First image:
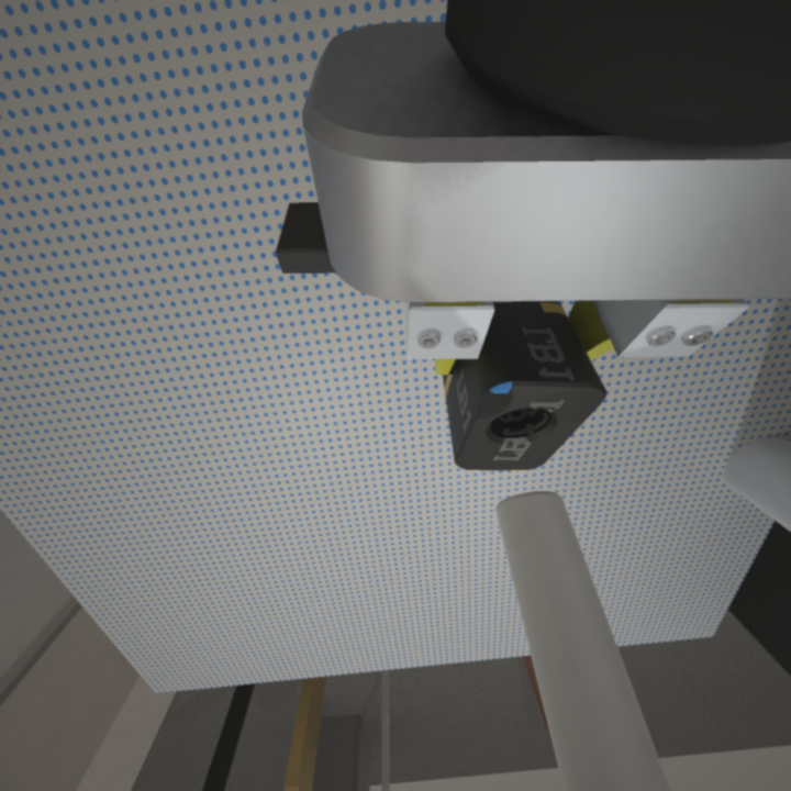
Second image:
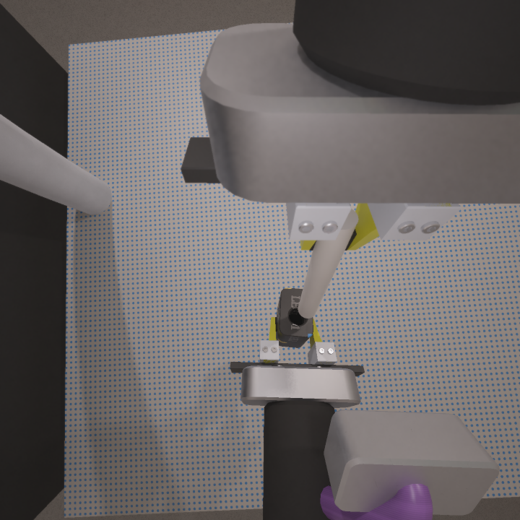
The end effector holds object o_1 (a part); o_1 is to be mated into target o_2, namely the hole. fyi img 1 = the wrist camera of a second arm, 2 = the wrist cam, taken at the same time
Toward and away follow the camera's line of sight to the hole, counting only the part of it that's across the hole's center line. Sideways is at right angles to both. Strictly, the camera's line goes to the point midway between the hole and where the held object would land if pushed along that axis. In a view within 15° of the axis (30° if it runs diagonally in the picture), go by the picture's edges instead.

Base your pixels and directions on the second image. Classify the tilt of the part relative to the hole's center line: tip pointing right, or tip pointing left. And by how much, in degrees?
4° right
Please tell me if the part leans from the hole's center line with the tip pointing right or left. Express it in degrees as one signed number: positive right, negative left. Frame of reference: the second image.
4
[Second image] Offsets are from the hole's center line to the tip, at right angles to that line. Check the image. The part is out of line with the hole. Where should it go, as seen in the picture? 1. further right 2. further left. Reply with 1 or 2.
2
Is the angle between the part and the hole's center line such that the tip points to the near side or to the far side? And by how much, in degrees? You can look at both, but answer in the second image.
0°
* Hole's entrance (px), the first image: (520, 427)
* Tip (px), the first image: (526, 501)
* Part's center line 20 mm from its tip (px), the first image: (556, 598)
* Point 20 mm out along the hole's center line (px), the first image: (541, 496)
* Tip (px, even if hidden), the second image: (306, 310)
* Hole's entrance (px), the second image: (297, 315)
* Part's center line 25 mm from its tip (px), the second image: (311, 298)
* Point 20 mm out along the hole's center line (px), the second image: (301, 309)
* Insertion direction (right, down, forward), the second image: [-0.01, 0.53, 0.85]
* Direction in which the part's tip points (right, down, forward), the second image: [0.05, 0.56, 0.83]
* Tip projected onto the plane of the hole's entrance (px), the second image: (302, 317)
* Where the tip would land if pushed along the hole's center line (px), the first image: (506, 425)
